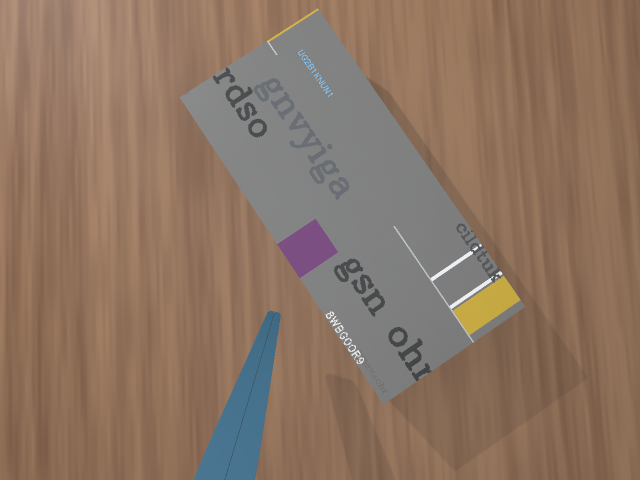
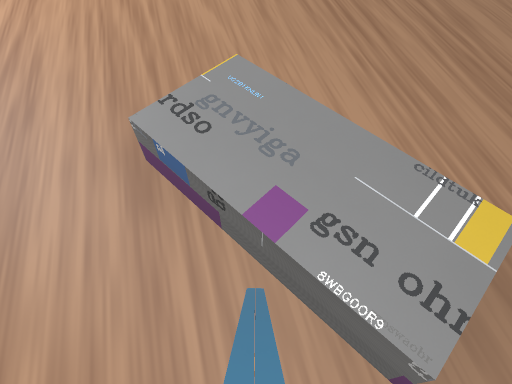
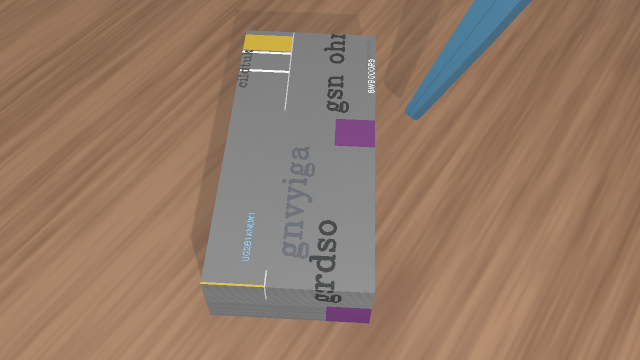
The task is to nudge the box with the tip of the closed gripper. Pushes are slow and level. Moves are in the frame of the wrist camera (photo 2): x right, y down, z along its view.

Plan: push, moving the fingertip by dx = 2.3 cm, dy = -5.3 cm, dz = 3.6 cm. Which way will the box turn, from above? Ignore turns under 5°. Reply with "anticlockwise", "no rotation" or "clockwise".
no rotation

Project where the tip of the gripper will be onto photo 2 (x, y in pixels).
[301, 167]

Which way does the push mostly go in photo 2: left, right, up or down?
up

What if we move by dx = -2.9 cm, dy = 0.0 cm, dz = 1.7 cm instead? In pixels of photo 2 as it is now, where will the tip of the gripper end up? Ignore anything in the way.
[187, 285]

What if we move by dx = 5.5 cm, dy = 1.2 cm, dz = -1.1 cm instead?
[410, 341]

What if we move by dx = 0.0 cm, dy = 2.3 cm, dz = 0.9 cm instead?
[254, 346]

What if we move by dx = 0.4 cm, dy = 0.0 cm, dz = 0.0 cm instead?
[264, 297]

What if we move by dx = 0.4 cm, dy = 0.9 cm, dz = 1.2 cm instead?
[264, 308]
